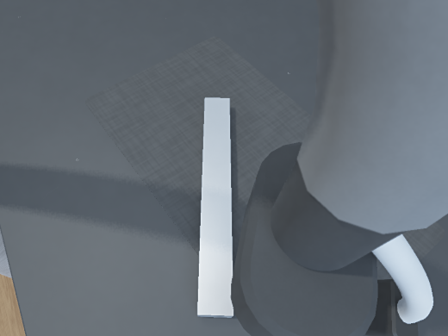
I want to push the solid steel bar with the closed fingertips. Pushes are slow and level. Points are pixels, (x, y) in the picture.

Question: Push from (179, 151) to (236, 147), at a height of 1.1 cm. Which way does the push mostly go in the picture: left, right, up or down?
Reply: right

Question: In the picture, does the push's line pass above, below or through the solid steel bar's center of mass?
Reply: Above it

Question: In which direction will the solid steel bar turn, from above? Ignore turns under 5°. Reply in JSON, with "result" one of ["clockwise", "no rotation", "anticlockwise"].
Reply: {"result": "clockwise"}
